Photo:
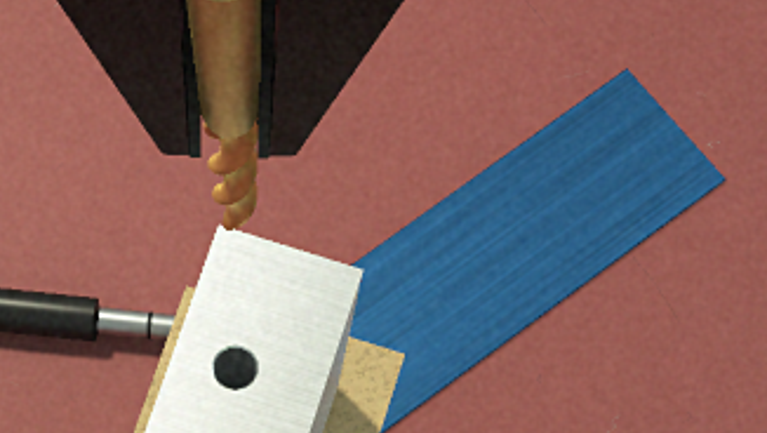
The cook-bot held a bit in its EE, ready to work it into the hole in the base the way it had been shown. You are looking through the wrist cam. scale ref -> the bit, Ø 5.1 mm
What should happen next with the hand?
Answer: Tilt the bit's upper end 17 degrees further from the camera, pivoting on its lower end. Shift the bit 0.7 mm nearer to the camera. Then slide it straight in.
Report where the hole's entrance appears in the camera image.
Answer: x=235, y=367
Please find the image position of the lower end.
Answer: x=235, y=210
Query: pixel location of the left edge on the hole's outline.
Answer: x=213, y=367
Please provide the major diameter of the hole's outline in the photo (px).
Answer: 44
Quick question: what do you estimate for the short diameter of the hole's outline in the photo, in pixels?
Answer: 41
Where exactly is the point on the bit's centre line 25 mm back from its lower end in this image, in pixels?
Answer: x=232, y=152
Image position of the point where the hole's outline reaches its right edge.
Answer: x=257, y=368
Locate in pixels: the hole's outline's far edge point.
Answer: x=235, y=347
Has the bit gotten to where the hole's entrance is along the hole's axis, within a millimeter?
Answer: No
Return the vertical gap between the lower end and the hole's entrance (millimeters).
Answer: 44.9
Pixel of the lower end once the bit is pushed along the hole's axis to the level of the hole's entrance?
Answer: x=234, y=363
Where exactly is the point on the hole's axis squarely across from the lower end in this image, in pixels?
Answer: x=237, y=216
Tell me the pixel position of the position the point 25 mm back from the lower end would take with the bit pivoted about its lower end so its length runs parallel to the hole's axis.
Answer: x=237, y=79
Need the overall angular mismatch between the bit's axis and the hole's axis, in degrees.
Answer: 17
